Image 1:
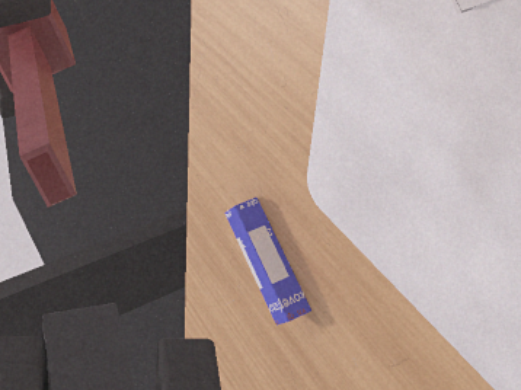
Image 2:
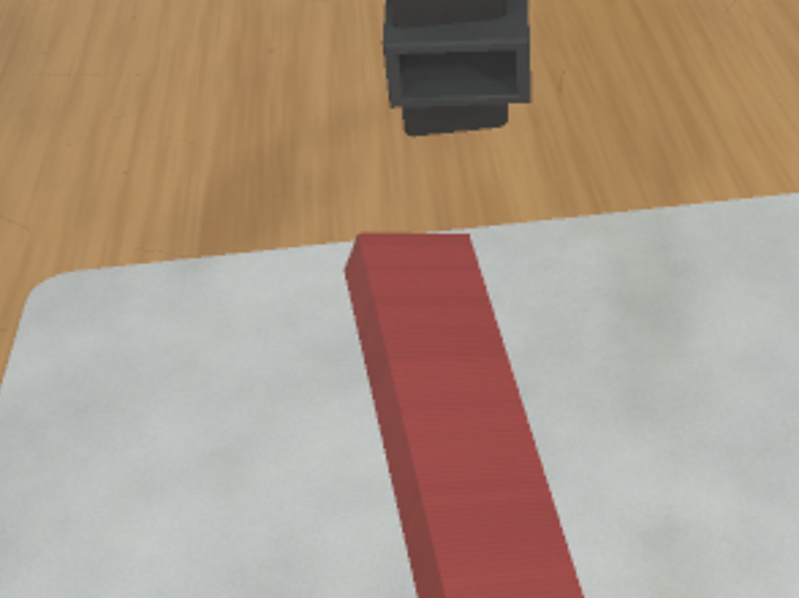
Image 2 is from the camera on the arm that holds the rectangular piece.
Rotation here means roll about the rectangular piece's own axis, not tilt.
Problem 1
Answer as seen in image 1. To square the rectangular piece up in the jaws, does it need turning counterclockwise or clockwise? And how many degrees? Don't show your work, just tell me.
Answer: 21.6° clockwise
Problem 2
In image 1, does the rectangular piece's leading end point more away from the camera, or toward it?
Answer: Toward
